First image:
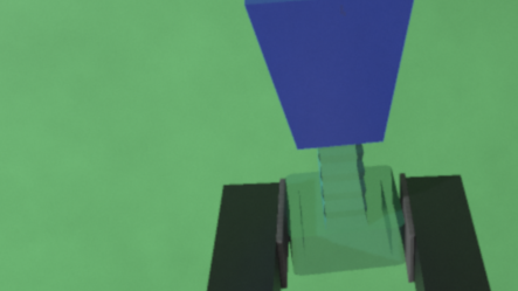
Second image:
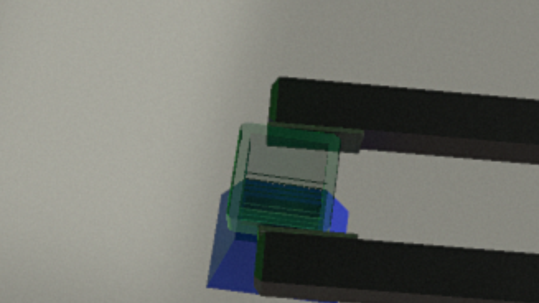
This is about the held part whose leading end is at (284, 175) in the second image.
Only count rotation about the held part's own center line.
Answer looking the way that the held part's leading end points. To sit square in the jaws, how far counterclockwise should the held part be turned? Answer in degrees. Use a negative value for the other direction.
-3
